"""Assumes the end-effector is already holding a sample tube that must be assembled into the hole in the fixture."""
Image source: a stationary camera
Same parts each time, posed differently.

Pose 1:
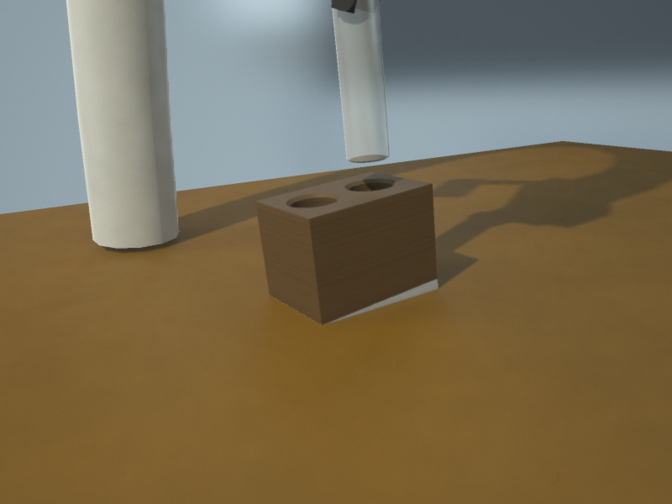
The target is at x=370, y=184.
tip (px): x=368, y=158
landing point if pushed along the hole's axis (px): x=370, y=184
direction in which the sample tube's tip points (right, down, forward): [0.10, 0.94, 0.32]

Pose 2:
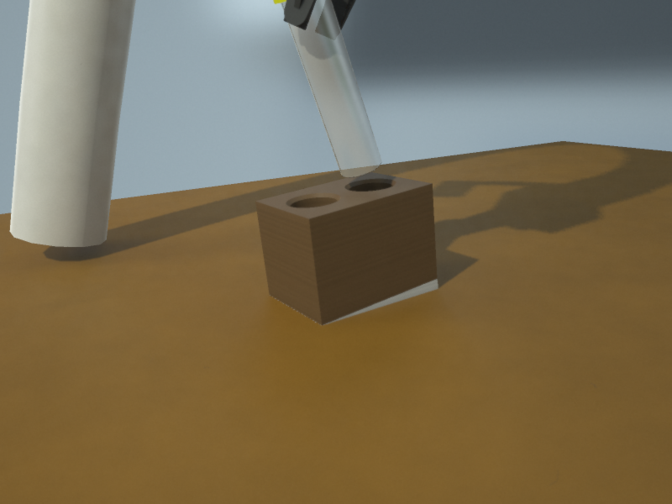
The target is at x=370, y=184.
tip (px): x=361, y=168
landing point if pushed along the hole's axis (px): x=363, y=184
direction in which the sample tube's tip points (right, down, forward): [0.31, 0.84, 0.44]

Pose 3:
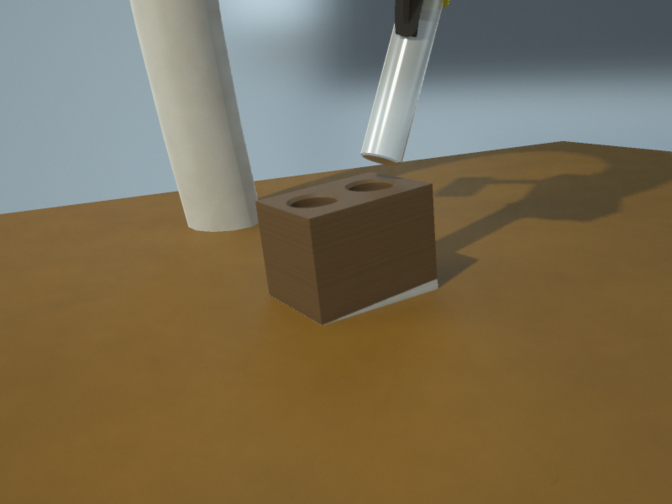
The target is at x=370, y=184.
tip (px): x=380, y=160
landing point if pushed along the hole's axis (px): x=382, y=180
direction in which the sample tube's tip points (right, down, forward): [-0.25, 0.97, -0.01]

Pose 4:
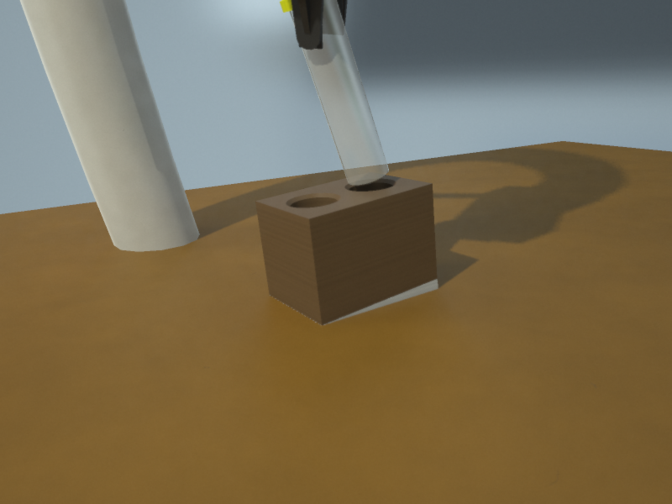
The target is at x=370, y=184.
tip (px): x=368, y=177
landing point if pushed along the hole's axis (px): x=369, y=184
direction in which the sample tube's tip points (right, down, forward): [0.31, 0.86, 0.41]

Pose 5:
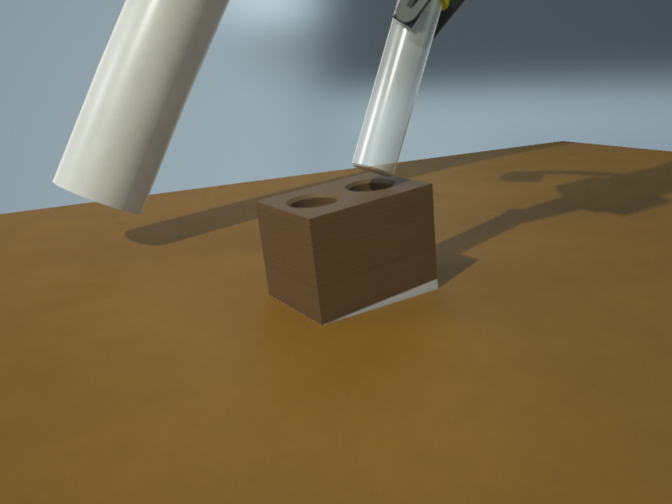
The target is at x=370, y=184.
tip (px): x=372, y=170
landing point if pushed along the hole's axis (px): x=373, y=187
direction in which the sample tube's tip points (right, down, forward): [-0.27, 0.96, 0.04]

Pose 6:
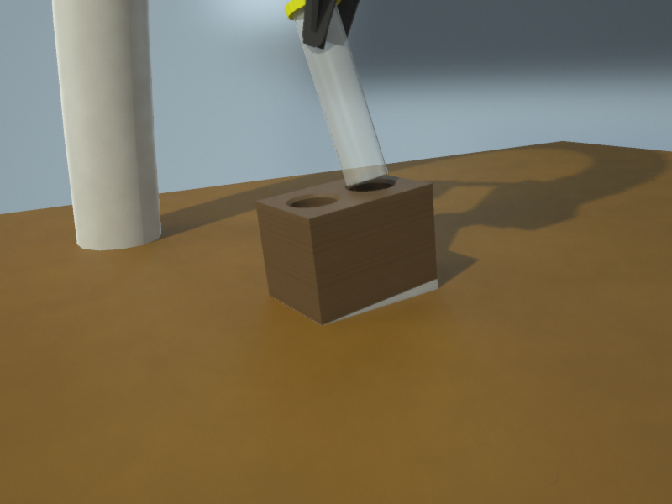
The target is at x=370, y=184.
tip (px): x=368, y=180
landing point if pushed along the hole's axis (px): x=368, y=186
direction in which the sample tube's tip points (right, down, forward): [0.31, 0.94, 0.13]

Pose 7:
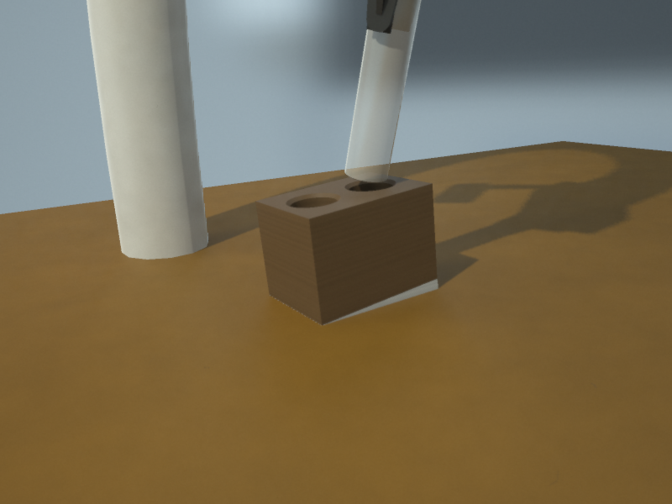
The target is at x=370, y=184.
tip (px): x=365, y=176
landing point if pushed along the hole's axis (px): x=366, y=186
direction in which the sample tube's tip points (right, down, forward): [-0.15, 0.90, 0.42]

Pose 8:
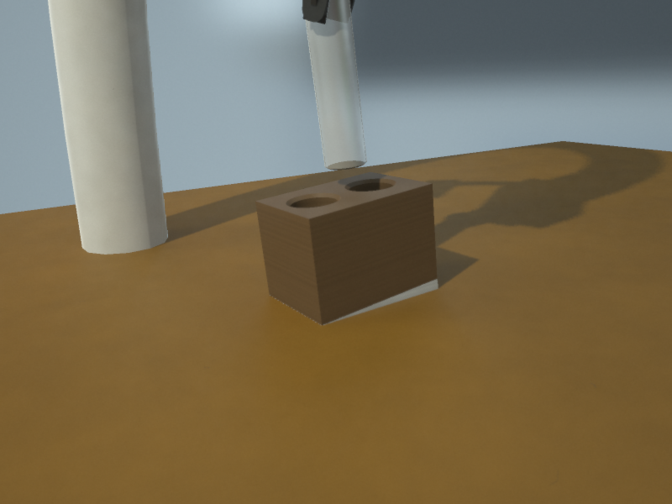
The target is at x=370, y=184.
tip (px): x=346, y=165
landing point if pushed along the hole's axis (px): x=347, y=184
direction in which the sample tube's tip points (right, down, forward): [0.12, 0.93, 0.34]
